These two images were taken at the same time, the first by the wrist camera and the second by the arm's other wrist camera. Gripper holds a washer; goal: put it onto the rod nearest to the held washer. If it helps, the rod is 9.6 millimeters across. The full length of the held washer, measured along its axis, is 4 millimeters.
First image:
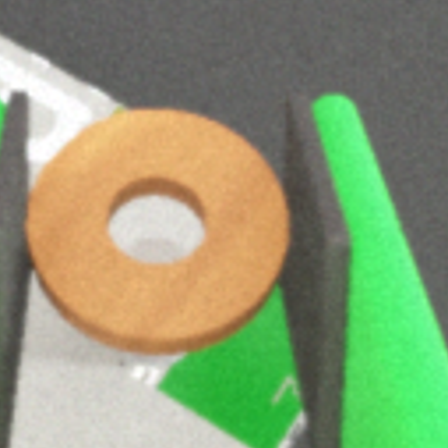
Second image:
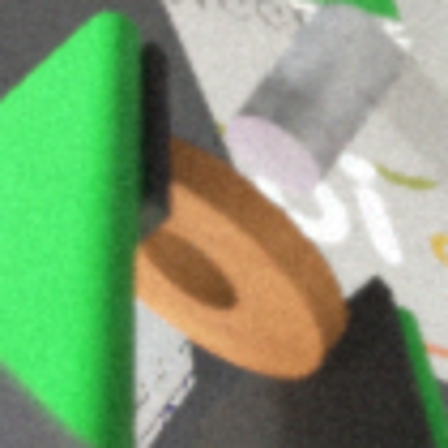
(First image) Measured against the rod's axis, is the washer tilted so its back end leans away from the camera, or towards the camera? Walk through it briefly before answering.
Leading end at [155, 238]
10 mm back along its center line: [158, 190]
If it were straight, that would be at [158, 194]
The difference has a component of 4.7 px away from the camera
At about 8.93 px/mm, that's 4.7 / 8.93 = 0.5 mm
Its back end leans asin(0.5 / 10) = 3° that way, so its leading end points towards the camera
So: Away
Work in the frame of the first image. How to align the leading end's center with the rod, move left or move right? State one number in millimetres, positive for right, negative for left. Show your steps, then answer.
Leading end at [155, 238], rod at [154, 277]
Gap along the axis ≈ 9.4 mm
Pushed straight on, it lands at [153, 276]
Its miss has a component of 1.3 px left
Scale that way ≈ 9.14 px/mm
Offset = 1.3 / 9.14 = 0.1 mm
So: 0.1
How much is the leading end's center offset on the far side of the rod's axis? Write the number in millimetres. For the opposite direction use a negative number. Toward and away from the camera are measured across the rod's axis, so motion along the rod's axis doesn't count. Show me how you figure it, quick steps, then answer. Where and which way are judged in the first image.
The first image: leading end at [155, 238], rod at [154, 277]
The second image: leading end at [215, 234], rod at [272, 155]
Let g be the gap along the axis, d the offset away from the first image's camera, and s the offset to the right in the first image
s ≈ -0.1 mm
In the first image it looks 4.0 mm out along the axis: 0.42 g + 0.91 d = 4.0
In the second image it looks 8.3 mm out along the axis: 0.88 g + 0.44 d - 0.18 s = 8.3
Solving: g = 9.4 mm, d = 0.1 mm
So: 0.1
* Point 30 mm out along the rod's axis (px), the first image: [162, 143]
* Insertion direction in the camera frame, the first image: [0.05, 0.53, 0.85]
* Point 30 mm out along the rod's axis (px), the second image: [77, 415]
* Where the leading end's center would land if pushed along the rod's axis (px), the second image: [273, 156]
